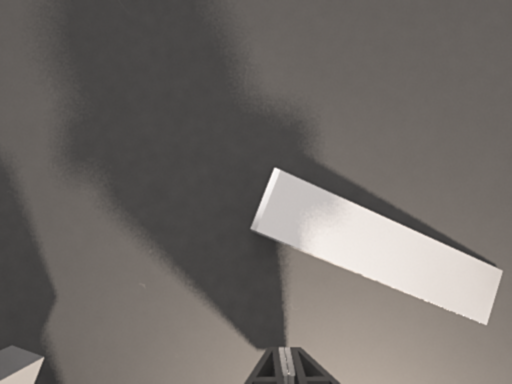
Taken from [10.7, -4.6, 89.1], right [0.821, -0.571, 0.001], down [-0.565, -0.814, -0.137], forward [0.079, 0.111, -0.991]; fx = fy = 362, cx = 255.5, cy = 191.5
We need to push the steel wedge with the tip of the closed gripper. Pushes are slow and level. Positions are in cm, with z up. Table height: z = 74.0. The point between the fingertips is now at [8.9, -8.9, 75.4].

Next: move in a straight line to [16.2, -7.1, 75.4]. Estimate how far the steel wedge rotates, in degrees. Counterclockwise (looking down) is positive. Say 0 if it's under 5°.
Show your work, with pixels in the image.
The push goes from [284, 368] to [412, 212].
In the image, it goes mostly up.
The center of mass is at [349, 238].
The push's line passes right of the center of mass.
Pushing up, right of the center of mass, turns it counterclockwise.
Answer: 42

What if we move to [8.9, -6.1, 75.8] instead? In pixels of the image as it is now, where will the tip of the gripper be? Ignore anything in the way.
[240, 305]
